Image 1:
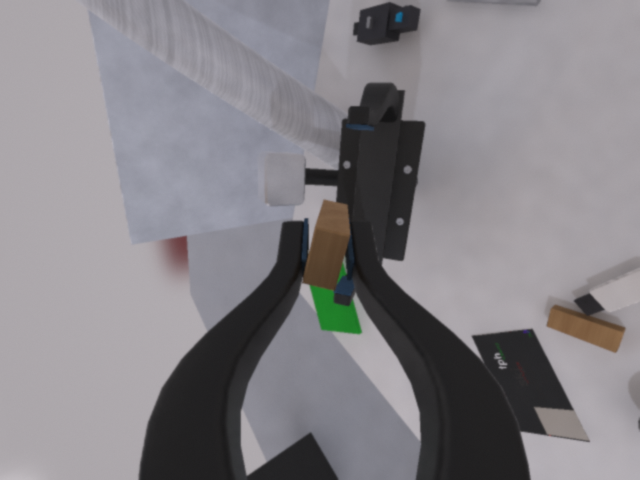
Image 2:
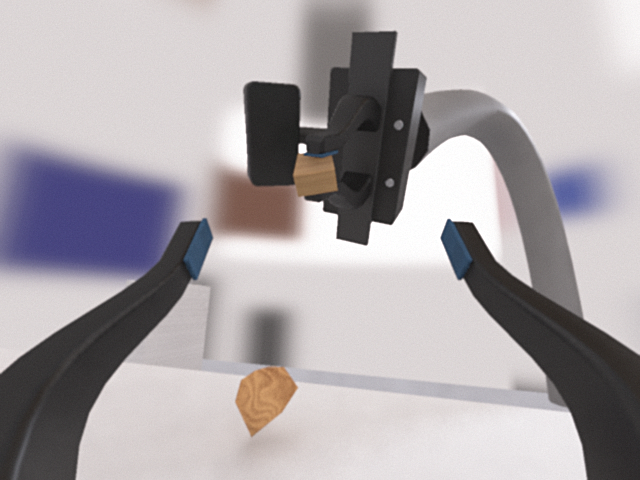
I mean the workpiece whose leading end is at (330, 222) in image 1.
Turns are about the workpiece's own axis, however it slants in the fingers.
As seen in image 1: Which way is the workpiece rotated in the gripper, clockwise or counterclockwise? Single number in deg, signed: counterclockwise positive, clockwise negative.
-12.7
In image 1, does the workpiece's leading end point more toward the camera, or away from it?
Away
